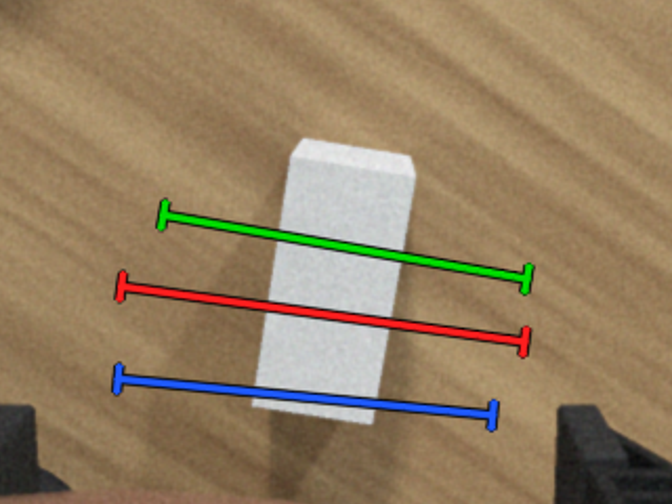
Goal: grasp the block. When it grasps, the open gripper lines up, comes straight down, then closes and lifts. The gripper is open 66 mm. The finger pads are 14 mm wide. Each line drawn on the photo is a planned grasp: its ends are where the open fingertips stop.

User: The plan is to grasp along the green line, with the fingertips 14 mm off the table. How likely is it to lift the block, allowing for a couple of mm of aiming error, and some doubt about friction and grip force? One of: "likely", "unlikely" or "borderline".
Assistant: likely
